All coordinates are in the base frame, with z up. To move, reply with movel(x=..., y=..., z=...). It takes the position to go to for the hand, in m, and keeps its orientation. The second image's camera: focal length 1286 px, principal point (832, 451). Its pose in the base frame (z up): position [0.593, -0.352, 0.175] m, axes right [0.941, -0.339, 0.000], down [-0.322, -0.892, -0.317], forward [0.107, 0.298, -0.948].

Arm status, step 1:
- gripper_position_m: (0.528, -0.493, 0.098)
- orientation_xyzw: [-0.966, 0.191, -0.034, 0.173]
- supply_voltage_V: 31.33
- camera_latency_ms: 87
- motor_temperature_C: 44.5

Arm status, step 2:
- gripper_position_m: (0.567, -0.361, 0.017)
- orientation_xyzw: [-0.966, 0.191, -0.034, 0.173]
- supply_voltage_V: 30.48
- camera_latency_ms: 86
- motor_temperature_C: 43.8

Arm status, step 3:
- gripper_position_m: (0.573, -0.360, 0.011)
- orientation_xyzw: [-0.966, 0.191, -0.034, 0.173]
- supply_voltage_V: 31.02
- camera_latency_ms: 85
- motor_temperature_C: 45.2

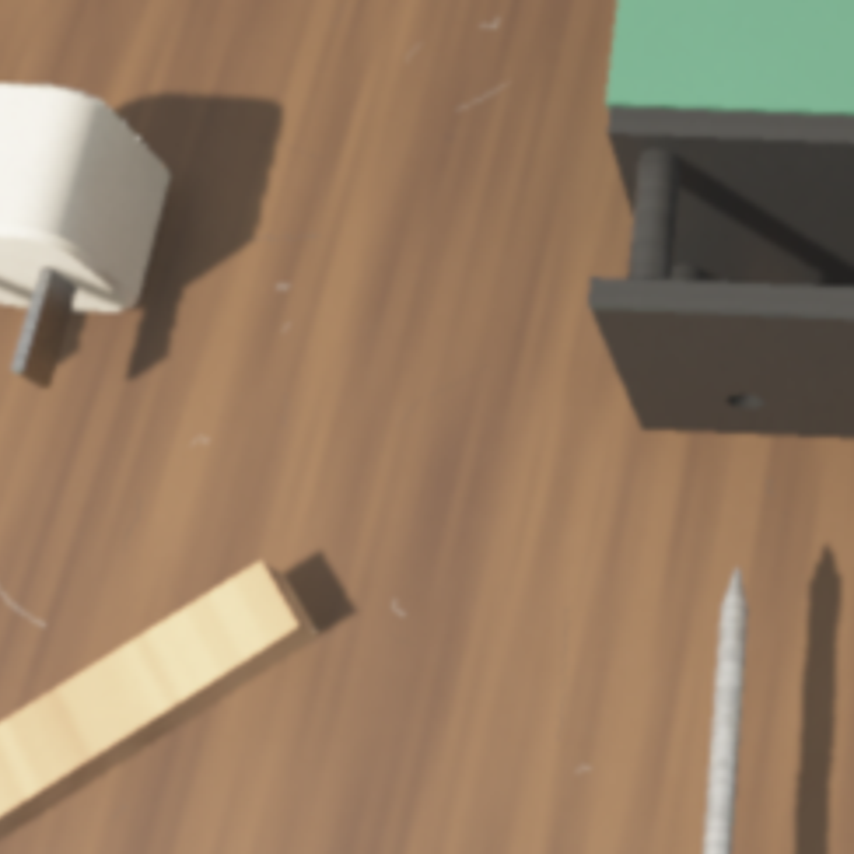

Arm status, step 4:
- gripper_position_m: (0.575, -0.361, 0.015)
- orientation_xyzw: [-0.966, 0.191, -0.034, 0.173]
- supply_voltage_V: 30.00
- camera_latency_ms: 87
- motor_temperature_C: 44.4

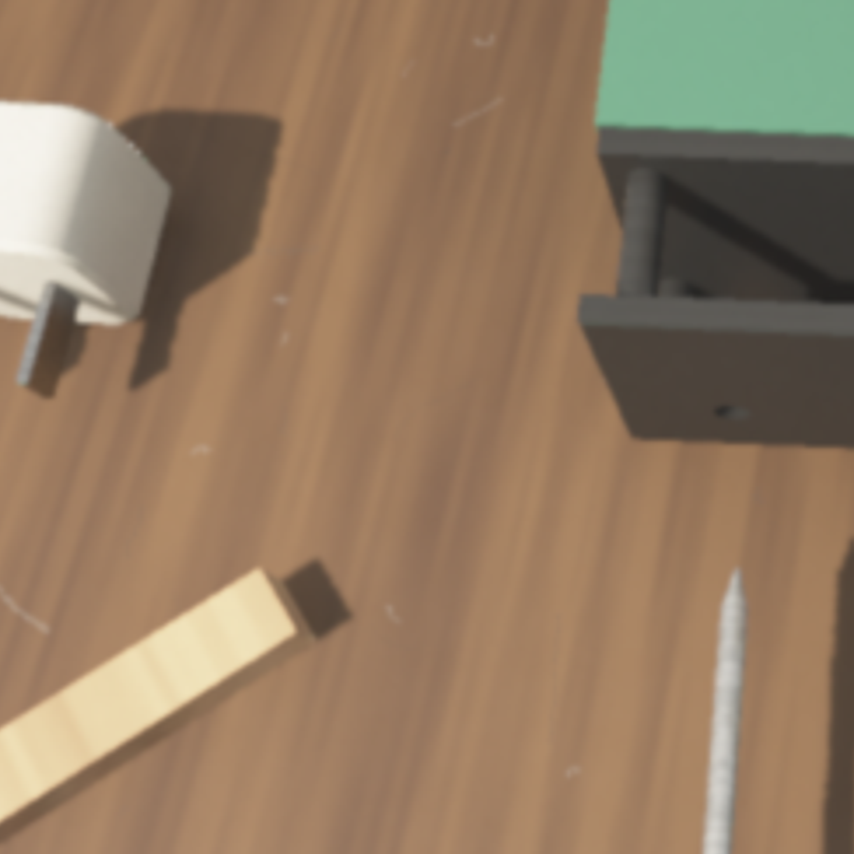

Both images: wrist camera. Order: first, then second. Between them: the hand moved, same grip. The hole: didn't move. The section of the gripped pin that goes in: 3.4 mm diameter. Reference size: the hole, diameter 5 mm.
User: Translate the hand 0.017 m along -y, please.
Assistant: movel(x=0.575, y=-0.378, z=0.015)
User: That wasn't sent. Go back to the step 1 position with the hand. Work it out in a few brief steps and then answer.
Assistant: Now at (0.575, -0.361, 0.015)
Move by (-0.047, -0.132, 0.083)
x: 0.575 - 0.047 = 0.528
y: -0.361 - 0.132 = -0.493
z: 0.015 + 0.083 = 0.098
=> movel(x=0.528, y=-0.493, z=0.098)
